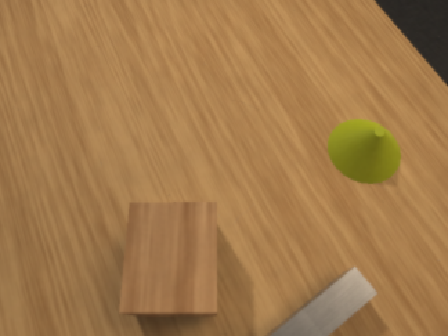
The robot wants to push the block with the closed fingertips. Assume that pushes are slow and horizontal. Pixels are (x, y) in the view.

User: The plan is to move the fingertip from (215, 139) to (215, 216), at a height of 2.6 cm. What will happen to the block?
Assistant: It slides, and turns clockwise by about 15° (seen from above).
